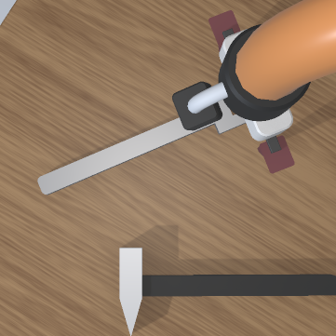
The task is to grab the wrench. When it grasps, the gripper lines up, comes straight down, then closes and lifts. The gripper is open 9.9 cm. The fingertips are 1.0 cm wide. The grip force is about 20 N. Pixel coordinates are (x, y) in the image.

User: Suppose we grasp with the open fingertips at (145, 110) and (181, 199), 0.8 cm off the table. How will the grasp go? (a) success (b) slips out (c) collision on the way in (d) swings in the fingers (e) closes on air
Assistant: a
